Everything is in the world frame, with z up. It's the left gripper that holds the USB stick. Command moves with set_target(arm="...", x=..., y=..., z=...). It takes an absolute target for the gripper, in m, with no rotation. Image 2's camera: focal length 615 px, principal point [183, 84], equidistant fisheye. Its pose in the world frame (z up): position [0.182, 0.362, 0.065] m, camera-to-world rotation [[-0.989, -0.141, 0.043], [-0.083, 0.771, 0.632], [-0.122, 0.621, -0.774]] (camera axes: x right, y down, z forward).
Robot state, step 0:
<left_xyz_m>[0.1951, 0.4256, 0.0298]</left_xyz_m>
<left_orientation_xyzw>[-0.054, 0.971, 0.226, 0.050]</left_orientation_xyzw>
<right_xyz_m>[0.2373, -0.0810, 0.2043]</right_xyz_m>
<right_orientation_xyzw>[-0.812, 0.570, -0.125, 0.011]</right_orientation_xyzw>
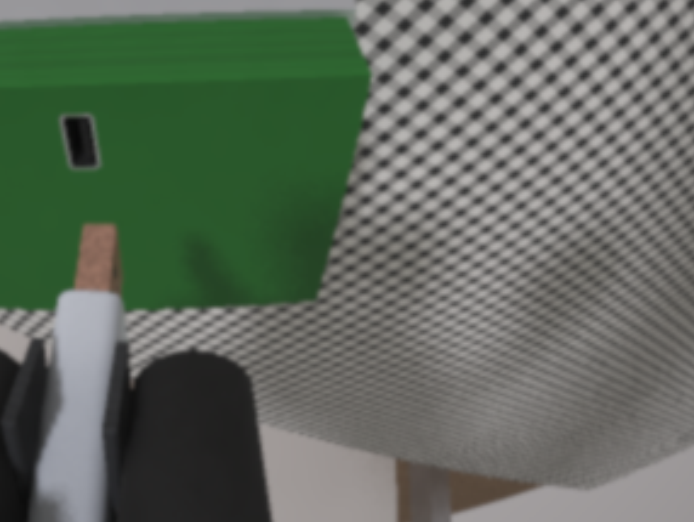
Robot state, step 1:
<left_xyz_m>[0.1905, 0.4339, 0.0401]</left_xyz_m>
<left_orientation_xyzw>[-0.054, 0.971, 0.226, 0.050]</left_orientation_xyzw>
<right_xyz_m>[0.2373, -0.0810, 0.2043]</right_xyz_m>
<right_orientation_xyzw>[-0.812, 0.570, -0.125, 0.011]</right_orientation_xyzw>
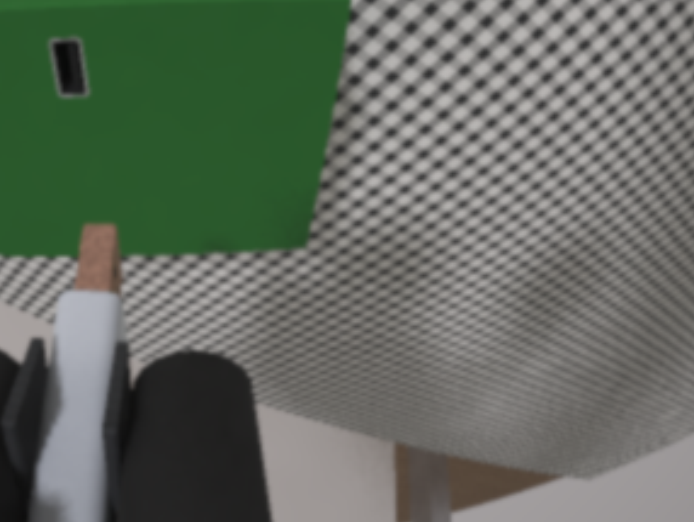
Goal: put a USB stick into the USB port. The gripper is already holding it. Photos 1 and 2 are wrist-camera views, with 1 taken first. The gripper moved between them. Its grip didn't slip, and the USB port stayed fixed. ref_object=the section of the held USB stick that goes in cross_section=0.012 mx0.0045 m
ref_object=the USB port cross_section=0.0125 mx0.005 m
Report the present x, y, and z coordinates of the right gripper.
[0.2373, -0.0810, 0.2043]
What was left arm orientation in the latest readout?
[-0.054, 0.971, 0.226, 0.050]
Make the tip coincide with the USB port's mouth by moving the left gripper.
set_target(arm="left", x=0.2051, y=0.4316, z=0.0036)
